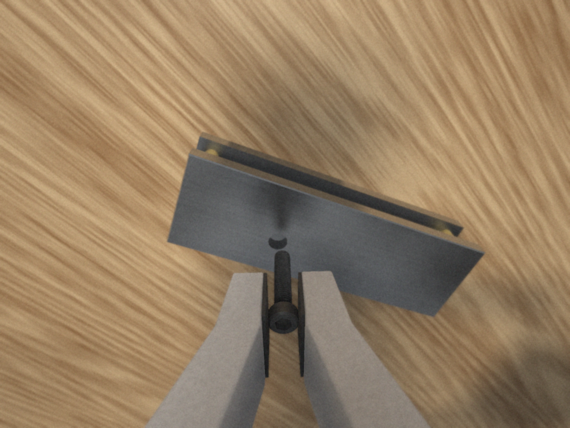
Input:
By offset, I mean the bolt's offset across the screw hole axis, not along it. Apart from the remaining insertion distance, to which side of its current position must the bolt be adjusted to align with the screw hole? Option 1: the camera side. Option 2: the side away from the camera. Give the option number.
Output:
2
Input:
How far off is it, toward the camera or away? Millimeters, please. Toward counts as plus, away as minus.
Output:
+1 mm
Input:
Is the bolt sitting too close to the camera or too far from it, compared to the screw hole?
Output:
Too close
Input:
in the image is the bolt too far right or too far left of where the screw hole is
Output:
too far right
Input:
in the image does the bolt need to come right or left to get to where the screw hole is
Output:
left
